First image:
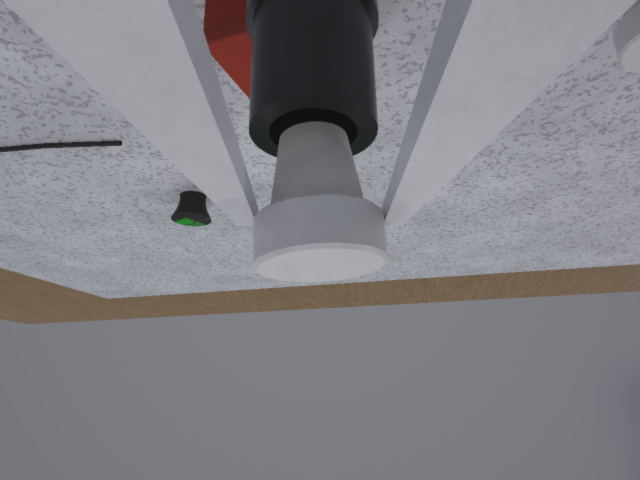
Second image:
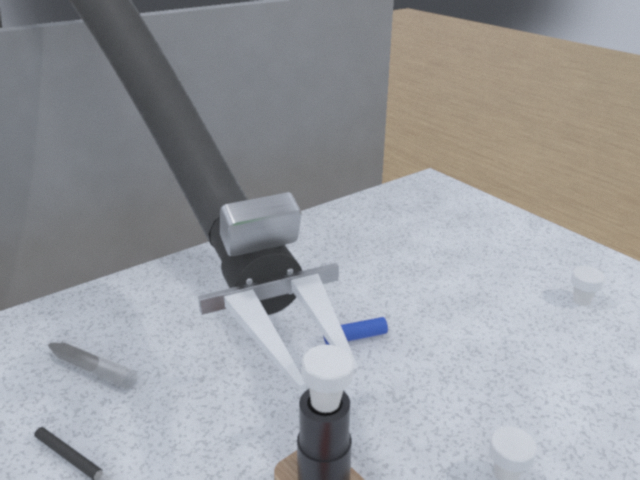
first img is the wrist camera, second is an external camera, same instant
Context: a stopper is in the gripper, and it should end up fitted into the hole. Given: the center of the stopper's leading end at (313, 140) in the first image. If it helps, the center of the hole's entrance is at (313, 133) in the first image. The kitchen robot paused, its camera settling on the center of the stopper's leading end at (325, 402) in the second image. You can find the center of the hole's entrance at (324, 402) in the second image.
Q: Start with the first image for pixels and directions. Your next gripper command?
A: Tilt the stopper's rear end 3 degrees left, pivoting on its leading end. Shift the stopper 0.9 mm closer to the camera. Then push it straight in.
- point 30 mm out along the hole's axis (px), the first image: (314, 239)
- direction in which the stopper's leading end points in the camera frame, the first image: [-0.06, -0.95, 0.31]
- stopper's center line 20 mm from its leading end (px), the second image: (326, 379)
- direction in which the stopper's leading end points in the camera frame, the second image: [-0.05, 0.87, 0.49]
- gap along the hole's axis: 1.5 mm
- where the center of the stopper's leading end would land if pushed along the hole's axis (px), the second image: (325, 403)
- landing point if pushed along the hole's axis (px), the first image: (313, 135)
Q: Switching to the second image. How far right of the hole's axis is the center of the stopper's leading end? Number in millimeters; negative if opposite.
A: +0.3
